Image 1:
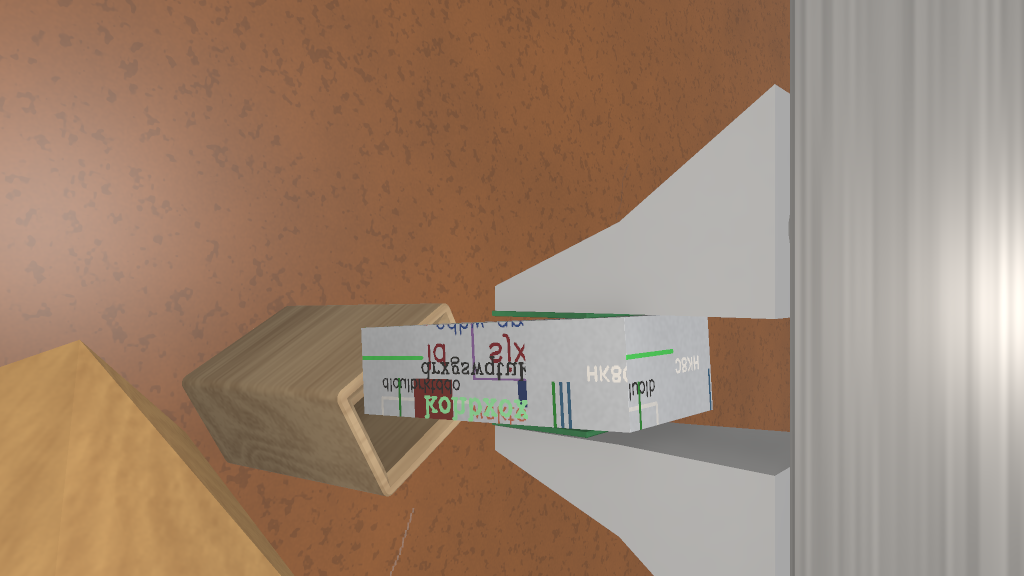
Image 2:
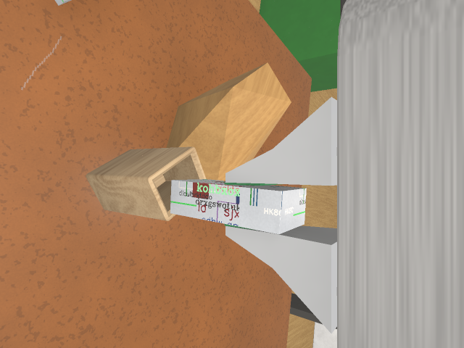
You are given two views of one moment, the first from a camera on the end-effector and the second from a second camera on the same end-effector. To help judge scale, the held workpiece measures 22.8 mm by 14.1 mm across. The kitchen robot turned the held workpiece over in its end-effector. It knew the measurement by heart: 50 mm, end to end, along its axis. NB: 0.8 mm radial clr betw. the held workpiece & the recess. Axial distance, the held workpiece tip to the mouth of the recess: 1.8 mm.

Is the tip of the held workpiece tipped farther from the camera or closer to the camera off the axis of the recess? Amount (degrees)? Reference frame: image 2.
closer, 1.8 degrees

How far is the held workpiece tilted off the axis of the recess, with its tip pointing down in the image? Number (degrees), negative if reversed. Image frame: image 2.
-1.9

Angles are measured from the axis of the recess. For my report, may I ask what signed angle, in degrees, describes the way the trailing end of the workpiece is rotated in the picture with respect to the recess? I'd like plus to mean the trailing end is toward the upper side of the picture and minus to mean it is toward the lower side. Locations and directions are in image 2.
-1.9°

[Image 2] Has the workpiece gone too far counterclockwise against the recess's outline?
No

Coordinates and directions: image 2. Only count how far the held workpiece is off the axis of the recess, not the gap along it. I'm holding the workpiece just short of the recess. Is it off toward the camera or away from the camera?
It's off away from the camera.

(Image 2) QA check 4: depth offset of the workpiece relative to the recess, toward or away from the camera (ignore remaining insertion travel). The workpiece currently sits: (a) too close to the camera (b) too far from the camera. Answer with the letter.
b

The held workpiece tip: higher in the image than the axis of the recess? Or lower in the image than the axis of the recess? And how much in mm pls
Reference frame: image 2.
lower, 5.5 mm
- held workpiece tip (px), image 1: [414, 365]
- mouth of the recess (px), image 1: [419, 395]
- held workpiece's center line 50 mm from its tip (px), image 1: [669, 367]
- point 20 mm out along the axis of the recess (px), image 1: [506, 403]
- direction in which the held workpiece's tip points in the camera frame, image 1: [-0.77, 0.06, 0.64]
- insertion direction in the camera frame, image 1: [-0.78, 0.02, 0.62]
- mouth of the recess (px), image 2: [181, 182]
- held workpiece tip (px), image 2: [189, 195]
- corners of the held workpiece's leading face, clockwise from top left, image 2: [171, 180], [206, 179], [204, 207], [170, 213]
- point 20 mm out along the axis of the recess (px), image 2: [216, 184]
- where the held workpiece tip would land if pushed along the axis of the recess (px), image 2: [186, 194]
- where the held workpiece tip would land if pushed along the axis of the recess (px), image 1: [406, 364]

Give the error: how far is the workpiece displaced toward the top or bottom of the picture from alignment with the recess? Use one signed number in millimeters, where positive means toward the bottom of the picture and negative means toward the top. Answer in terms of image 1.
-5.3 mm

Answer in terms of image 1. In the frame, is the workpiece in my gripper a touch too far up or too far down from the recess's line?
up
